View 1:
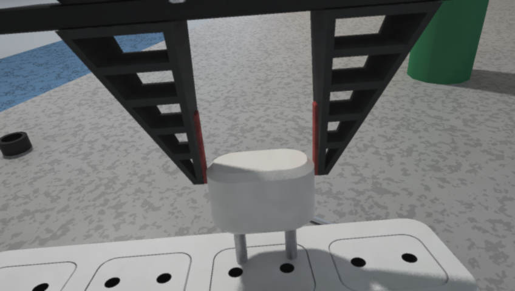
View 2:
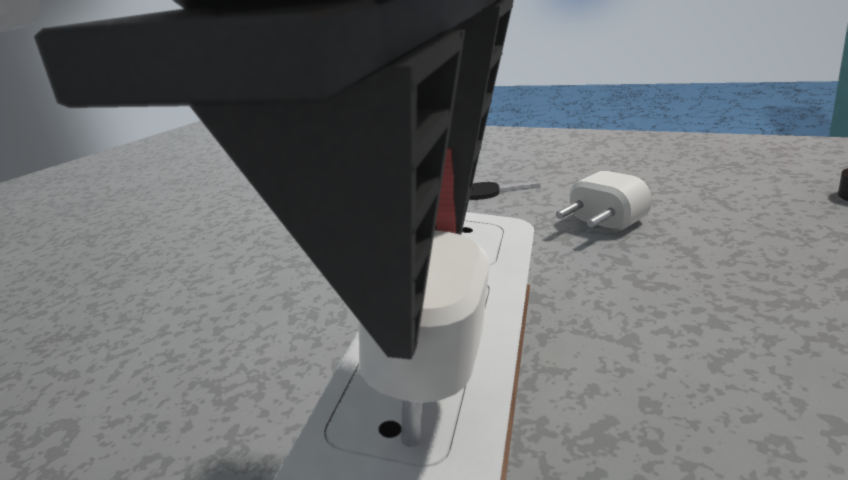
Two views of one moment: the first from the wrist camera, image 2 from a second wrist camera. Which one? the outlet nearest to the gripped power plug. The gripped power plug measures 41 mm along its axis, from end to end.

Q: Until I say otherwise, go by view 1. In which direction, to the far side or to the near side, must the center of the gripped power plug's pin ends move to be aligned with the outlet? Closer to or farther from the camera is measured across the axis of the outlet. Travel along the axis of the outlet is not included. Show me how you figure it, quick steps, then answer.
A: View 1: tip at (267, 259), outlet at (261, 270)
View 2: tip at (420, 411), outlet at (400, 401)
Let g be the gap along the axis, d the offset away from view 1's camera, and s the offset to the right in view 1
s ≈ 2.5 mm
In view 1 it looks 3.8 mm out along the axis: 0.77 g + 0.64 d - 0.01 s = 3.8
In view 2 it looks 4.9 mm across the axis (right is positive): 0.97 d - 0.25 s = 4.9
Solving: g = 0.2 mm, d = 5.7 mm
=> near side
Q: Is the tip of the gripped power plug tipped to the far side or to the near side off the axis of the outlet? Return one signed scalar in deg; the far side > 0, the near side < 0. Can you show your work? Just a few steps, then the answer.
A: If it were straight, the gripped power plug would be seen about 52° from end-on
It's seen about 52° from end-on
Its tail end leans 52 - 52 = 0°
=> 0
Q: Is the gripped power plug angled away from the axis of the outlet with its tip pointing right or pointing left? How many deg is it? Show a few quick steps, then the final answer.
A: Tip at (267, 259)
30 mm back along its center line: (261, 189)
If it were straight, that would be at (261, 189)
The difference has a component of 0.1 px right
At about 2.82 px/mm, that's 0.1 / 2.82 = 0.0 mm
Its tail end leans asin(0.0 / 30) = 0° that way
=> 0°
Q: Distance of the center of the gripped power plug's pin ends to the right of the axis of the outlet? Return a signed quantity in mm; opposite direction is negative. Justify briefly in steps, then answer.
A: Tip at (267, 259), outlet at (261, 270)
Gap along the axis ≈ 0.2 mm
Pushed straight in, it lands at (267, 259)
Its miss has a component of 6.6 px right
Scale that way ≈ 2.66 px/mm
Offset = 6.6 / 2.66 = 2.5 mm
=> 2.5
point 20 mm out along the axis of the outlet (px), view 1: (257, 223)
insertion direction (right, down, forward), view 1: [0.07, 0.94, 0.34]
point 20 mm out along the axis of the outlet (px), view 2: (401, 335)
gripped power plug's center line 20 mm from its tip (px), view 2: (424, 345)
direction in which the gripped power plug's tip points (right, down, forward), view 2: [-0.04, 0.89, 0.46]
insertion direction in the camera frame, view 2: [-0.03, 0.89, 0.46]
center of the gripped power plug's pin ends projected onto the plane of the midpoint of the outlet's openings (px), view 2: (420, 412)
